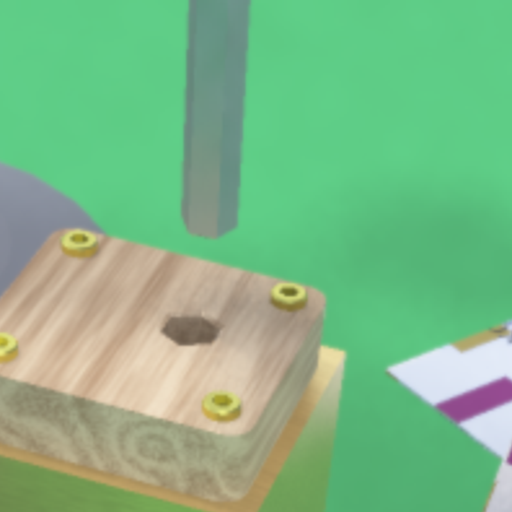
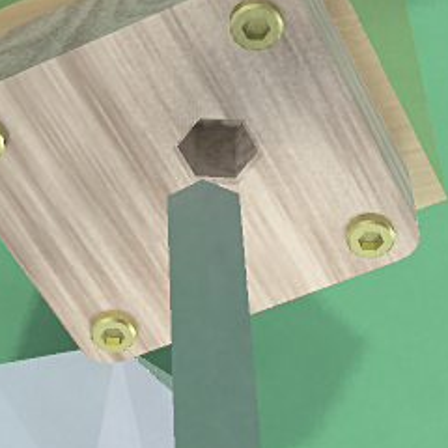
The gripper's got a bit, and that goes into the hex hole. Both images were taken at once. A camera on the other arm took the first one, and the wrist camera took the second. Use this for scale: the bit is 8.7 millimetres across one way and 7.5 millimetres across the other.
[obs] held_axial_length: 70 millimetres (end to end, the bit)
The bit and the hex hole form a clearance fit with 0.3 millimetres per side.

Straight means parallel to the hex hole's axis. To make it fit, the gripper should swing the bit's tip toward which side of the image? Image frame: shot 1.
Left
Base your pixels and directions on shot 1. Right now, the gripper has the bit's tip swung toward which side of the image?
Right
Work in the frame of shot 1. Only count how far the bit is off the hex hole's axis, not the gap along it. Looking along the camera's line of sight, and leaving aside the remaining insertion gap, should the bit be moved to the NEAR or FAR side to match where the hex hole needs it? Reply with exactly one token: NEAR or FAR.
NEAR
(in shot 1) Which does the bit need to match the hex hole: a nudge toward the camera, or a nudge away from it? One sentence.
It needs a nudge toward the camera.
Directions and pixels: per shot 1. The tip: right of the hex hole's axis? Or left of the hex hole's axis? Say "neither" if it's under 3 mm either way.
neither
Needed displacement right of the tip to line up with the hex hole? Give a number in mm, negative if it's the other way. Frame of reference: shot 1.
-1.5
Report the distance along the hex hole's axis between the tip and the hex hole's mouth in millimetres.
15.8 mm
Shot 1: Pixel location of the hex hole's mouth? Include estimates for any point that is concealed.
(190, 327)
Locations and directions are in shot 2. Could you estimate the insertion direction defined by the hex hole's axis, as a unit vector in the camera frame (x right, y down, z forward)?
[0.01, -0.57, 0.82]
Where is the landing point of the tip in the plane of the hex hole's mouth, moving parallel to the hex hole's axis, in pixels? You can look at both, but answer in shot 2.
(204, 124)
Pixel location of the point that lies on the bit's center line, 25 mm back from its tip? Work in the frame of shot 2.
(213, 389)
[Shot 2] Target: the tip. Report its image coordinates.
(203, 207)
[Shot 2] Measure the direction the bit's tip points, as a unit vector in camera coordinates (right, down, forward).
[-0.04, -0.65, 0.76]
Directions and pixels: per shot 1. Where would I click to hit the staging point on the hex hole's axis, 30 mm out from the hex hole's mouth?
(204, 149)
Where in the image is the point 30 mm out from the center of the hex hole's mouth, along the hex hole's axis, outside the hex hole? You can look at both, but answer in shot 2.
(216, 323)
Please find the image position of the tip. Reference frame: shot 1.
(209, 224)
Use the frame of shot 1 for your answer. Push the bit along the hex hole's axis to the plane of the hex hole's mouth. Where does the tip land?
(201, 315)
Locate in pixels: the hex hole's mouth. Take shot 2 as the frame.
(217, 151)
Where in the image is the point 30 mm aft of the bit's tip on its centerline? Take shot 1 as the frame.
(217, 46)
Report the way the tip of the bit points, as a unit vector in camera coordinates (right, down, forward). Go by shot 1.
[-0.06, 0.69, 0.72]
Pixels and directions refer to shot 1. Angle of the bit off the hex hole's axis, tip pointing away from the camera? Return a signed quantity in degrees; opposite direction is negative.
6
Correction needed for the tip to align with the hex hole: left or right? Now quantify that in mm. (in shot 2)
Right, 1.5 mm
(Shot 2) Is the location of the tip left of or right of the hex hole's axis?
Left
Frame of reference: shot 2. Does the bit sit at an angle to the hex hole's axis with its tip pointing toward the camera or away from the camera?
Toward
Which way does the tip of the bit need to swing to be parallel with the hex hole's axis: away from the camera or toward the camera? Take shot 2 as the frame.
Away
